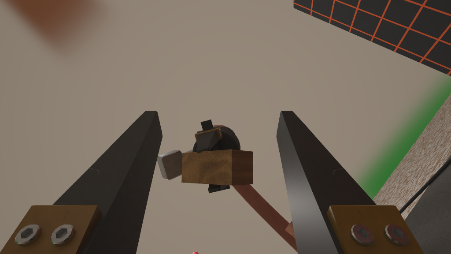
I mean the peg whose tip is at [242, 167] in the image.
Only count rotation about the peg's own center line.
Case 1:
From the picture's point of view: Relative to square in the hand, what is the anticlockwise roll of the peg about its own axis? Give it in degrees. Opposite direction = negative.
-23
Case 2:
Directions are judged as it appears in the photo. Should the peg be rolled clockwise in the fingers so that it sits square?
No
